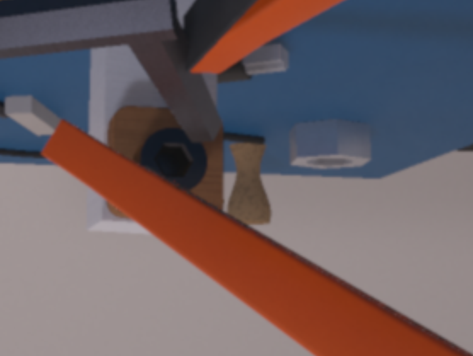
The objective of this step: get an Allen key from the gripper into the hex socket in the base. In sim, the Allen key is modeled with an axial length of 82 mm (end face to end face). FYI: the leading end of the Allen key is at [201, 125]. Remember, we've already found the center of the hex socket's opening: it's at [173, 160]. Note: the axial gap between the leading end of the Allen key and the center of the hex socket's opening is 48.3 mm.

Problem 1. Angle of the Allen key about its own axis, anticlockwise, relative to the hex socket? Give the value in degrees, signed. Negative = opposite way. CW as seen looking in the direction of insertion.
3
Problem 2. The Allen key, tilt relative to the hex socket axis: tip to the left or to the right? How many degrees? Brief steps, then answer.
Tip at [201, 125]
50 mm back along its center line: [169, 65]
If it were straight, that would be at [285, 61]
The difference has a component of 108.8 px to the left
At about 5.9 px/mm, that's 108.8 / 5.9 = 18.4 mm
Its rear end leans asin(18.4 / 50) = 22° that way, so its tip points to the right
Answer: right, 22°
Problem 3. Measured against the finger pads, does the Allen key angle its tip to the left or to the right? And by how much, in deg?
right, 22°
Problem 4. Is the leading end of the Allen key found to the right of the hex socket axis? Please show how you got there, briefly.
Tip at [201, 125], hex socket at [173, 160]
Gap along the axis ≈ 48.3 mm
Pushed straight in, it lands at [155, 161]
Its miss has a component of 18.3 px to the left
Scale that way ≈ 3.46 px/mm
Offset = 18.3 / 3.46 = 5.3 mm
Answer: no
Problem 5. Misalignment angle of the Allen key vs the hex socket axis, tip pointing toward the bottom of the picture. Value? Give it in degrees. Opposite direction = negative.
1
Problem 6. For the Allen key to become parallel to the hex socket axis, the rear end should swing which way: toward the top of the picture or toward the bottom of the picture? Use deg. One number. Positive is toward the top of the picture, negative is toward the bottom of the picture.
-1
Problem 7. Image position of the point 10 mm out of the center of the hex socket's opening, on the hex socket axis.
[182, 153]
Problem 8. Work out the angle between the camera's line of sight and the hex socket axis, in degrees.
17°
